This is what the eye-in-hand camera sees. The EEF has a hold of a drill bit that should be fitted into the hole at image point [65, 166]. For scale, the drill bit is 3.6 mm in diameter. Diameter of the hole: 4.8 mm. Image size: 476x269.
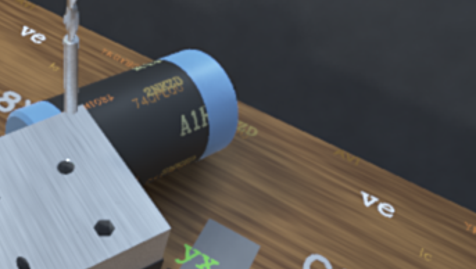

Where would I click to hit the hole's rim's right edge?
(74, 166)

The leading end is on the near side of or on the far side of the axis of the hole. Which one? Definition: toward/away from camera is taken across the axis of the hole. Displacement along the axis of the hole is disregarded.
far side

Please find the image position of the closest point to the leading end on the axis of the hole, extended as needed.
(64, 139)

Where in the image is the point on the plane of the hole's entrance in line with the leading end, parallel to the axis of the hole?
(71, 138)

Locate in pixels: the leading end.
(71, 110)

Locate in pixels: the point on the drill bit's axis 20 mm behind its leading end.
(71, 54)

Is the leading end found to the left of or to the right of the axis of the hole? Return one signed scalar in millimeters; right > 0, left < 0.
2

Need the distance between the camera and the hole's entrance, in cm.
14.8 cm

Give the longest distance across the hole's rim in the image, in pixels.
17 px

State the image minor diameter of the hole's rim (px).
14 px

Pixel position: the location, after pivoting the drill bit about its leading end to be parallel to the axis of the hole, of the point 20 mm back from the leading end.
(70, 53)
